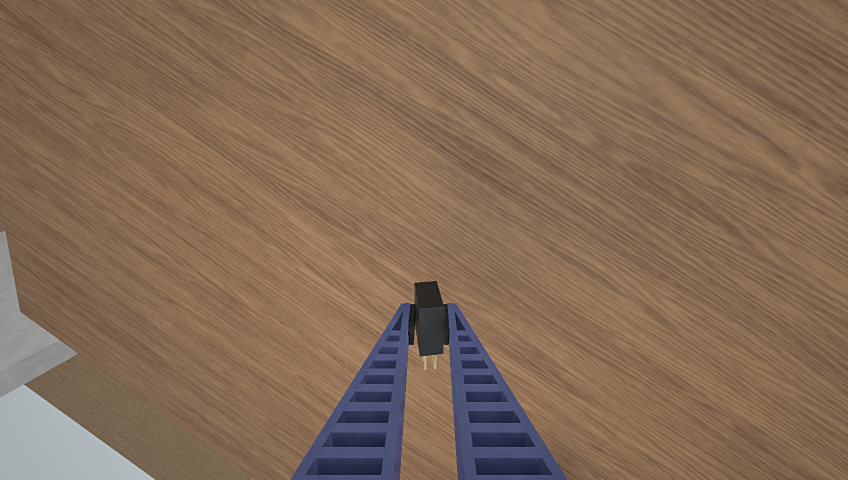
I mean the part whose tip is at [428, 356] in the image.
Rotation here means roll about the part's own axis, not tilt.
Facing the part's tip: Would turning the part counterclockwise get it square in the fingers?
yes
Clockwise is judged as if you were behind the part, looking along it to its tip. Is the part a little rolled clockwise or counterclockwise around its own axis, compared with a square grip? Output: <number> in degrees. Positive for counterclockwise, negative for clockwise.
8
